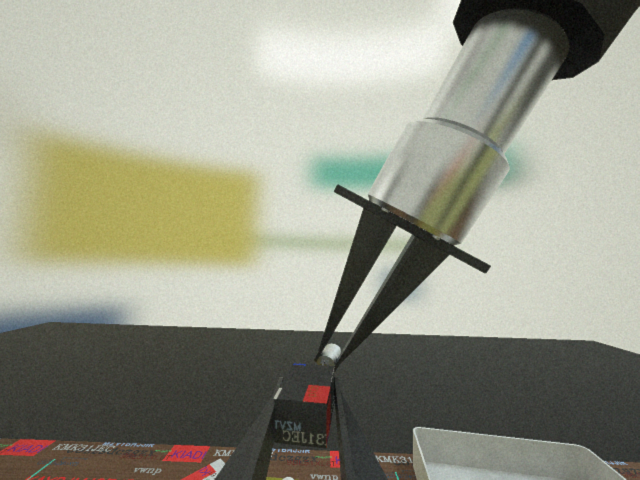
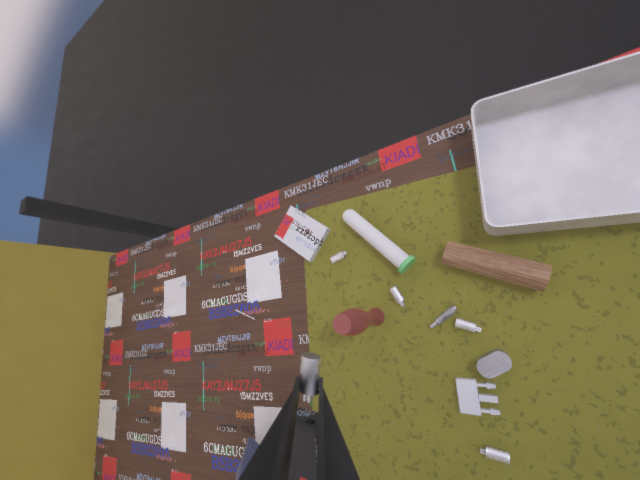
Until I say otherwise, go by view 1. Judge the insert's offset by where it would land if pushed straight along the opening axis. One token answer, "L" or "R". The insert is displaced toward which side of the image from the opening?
L
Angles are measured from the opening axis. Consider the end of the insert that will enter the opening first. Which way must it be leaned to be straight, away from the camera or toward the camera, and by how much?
Toward the camera, 6°
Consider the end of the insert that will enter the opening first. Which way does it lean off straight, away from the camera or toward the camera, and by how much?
Away from the camera, 6°
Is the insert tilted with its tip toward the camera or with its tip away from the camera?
It's tilted 6° with its tip away from the camera.
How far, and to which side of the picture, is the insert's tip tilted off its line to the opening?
7° to the left
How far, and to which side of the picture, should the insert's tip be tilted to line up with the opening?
7° to the right
